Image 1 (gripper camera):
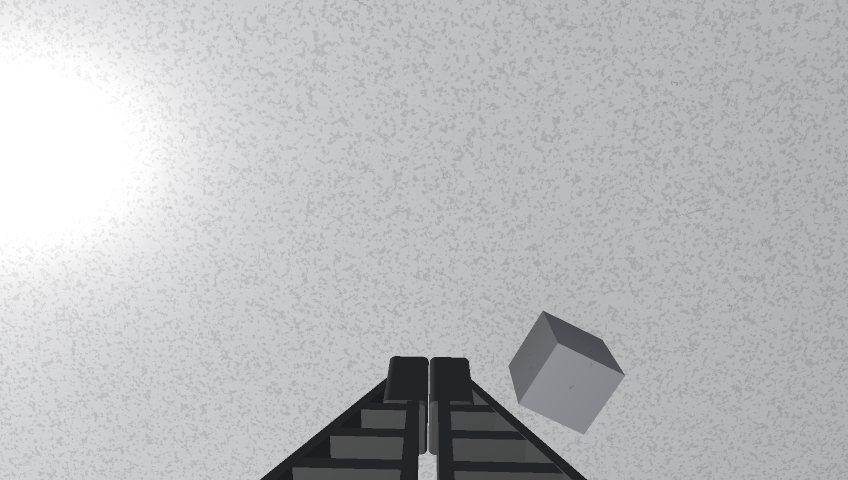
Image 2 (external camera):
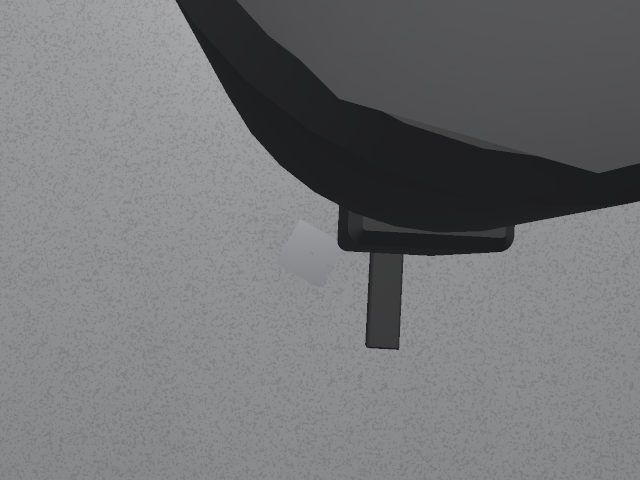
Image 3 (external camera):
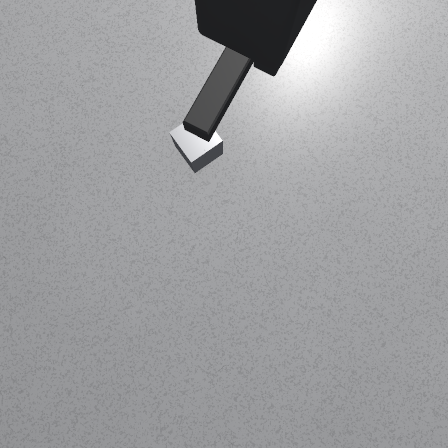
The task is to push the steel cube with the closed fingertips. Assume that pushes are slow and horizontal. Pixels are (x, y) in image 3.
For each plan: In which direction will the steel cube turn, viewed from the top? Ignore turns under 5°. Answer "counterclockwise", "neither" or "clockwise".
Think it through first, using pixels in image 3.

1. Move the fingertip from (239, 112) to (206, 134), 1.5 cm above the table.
Center of mass: (197, 143)
The line of the push goes through the center of mass.
That leaves almost no lever to turn it.
Answer: neither
